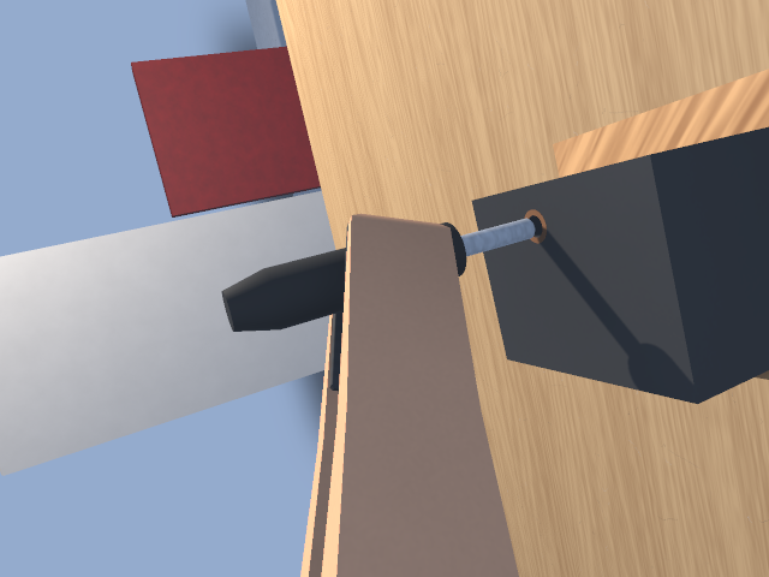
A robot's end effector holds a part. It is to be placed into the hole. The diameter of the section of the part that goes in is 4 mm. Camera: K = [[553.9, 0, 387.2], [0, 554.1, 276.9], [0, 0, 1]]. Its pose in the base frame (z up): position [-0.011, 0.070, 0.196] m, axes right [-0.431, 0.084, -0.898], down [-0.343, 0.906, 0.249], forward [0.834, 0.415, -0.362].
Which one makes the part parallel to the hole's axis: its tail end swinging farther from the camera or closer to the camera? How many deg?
Farther, 0.1°

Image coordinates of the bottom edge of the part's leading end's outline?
[532, 234]

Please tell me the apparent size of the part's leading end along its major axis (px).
14 px

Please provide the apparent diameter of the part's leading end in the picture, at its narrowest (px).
9 px

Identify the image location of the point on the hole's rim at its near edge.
[542, 224]

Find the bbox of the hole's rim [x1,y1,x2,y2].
[527, 215, 542, 237]

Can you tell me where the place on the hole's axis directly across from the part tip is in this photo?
[530, 227]

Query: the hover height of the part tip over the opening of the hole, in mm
1 mm

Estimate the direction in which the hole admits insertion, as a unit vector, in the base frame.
[0.00, 0.00, -1.00]

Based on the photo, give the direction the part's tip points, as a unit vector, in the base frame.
[0.00, 0.00, -1.00]

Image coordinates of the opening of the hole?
[535, 226]

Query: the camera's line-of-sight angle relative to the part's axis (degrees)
53.4°

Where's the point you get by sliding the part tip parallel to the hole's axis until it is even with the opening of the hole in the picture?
[535, 226]

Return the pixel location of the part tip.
[530, 227]
